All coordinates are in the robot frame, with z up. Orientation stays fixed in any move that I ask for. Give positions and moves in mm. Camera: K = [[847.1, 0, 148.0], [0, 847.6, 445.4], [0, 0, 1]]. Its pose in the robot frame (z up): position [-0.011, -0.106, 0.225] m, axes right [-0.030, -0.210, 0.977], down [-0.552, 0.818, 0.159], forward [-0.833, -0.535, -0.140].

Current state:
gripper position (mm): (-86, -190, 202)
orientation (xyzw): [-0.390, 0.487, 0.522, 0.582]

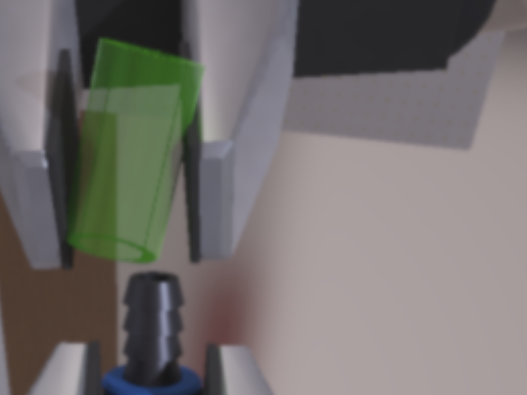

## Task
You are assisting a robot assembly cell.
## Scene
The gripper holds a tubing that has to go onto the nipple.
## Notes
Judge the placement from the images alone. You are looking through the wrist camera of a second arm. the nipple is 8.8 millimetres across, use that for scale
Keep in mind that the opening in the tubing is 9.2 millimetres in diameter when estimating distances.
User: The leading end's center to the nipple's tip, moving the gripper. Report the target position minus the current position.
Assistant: (-2, 2, 7)
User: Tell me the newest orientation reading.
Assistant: [-0.390, 0.487, 0.522, 0.582]
